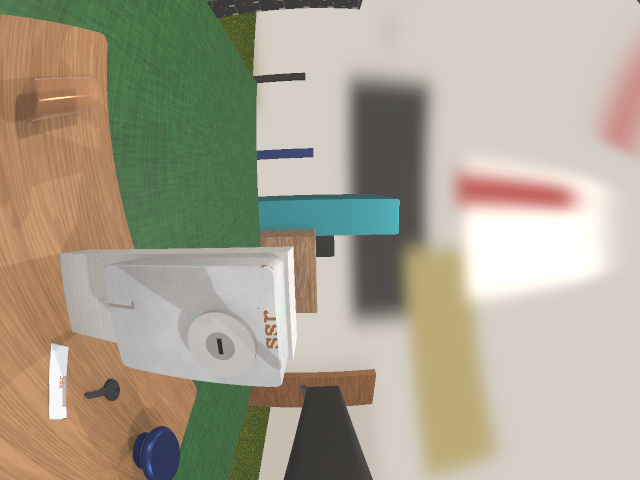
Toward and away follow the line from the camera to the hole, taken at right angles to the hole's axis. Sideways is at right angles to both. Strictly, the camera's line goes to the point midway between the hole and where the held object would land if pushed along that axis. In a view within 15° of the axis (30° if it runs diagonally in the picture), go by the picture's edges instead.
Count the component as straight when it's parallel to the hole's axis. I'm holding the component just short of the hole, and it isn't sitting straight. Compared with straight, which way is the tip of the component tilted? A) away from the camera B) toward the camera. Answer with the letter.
A

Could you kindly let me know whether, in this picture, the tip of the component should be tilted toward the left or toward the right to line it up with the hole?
The tip should be tilted toward the right.

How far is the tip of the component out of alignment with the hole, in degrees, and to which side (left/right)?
12 degrees, left

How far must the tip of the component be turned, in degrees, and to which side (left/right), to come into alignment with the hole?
12 degrees, right

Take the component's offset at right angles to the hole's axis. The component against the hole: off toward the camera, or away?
away

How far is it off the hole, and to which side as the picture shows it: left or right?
38.1 mm to the right
